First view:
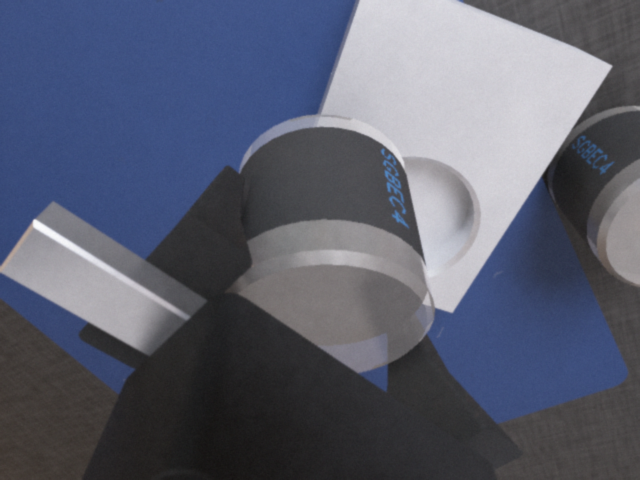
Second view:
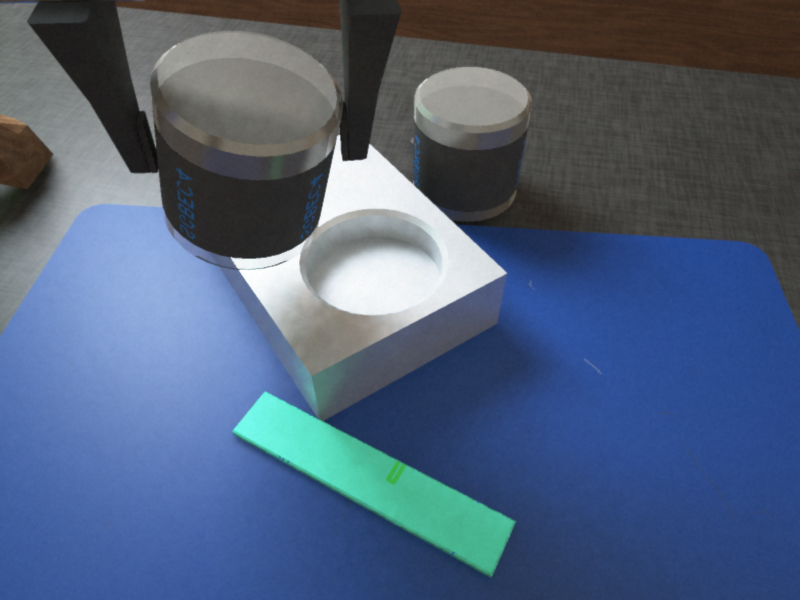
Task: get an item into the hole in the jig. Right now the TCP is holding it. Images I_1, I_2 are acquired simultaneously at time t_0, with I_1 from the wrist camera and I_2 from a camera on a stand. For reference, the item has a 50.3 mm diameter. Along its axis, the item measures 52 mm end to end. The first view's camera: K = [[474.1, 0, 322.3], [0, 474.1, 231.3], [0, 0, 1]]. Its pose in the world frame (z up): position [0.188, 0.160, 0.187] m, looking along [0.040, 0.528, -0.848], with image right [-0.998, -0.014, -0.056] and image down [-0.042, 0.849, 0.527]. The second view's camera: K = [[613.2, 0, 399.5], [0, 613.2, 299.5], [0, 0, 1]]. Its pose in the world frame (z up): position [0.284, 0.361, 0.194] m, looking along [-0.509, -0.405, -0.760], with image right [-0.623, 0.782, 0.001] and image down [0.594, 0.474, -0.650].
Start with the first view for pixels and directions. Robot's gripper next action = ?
Swing the item's rear end 3° left and 15° closer to the camera, pivoting on its leading end. Shift the item 27.5 mm right and 33.0 mm farther from the camera. Then guide it straight in.
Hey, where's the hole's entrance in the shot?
(406,224)
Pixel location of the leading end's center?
(322,182)
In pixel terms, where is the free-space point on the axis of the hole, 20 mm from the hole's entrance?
(411,253)
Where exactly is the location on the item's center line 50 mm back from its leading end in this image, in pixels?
(325,322)
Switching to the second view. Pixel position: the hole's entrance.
(373,257)
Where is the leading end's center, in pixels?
(243,213)
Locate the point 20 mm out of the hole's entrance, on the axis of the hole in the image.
(372,217)
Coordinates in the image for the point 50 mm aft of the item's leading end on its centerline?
(250,89)
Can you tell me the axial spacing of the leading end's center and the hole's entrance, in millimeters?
27.1 mm
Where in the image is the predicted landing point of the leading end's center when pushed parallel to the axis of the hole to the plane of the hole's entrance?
(257,269)
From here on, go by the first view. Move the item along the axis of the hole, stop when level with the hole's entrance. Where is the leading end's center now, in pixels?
(326,148)
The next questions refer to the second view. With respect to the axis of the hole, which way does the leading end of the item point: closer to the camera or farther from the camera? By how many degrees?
farther, 8°
